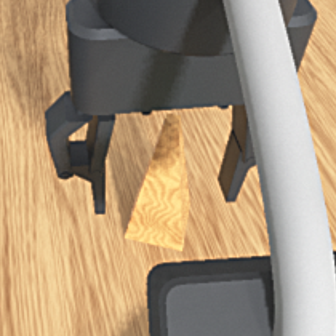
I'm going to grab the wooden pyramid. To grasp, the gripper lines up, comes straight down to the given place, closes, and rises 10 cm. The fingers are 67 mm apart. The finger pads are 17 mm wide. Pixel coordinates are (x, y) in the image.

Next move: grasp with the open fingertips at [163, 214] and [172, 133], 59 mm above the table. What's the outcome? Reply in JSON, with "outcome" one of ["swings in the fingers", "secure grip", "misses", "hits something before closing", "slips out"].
{"outcome": "secure grip"}
